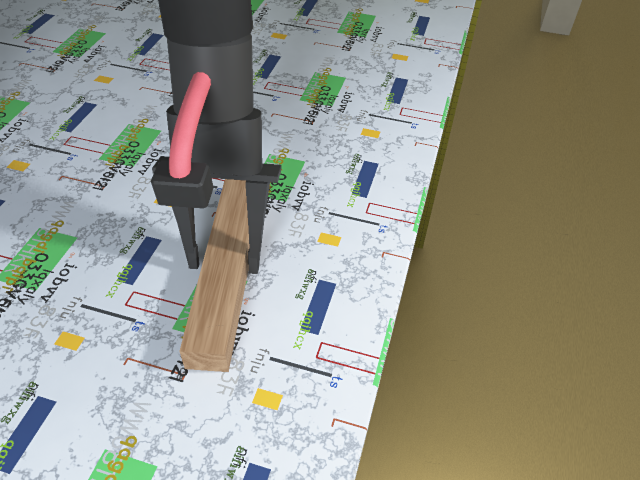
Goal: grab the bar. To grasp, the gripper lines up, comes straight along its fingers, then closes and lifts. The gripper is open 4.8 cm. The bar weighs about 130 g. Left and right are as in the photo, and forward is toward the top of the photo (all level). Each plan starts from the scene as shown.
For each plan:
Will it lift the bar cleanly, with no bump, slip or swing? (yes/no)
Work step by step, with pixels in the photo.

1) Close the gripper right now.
Open fingertips: (198, 267) and (249, 271)
Their height above the table: 0.8 cm
Way in: clear.
The fingers overlap it by 2.2 cm from their tips.
Width at the pads: 3.6 cm
Once gripped, the pads press on it head-on.
Weight: about 130 g
Center of mass: (226, 263)
The pads can hold that.
Answer: yes

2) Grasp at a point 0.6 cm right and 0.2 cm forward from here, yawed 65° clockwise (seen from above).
Open fingertips: (223, 249) and (236, 286)
Their height above the table: 0.8 cm
Way in: a finger hits the bar at (230, 232).
Answer: no

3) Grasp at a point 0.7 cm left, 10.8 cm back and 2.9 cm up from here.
Open fingertips: (165, 351) and (226, 356)
Their height above the table: 3.7 cm
Way in: clear.
Between the pads: nothing. They close 2.8 cm to the side of it.
Answer: no
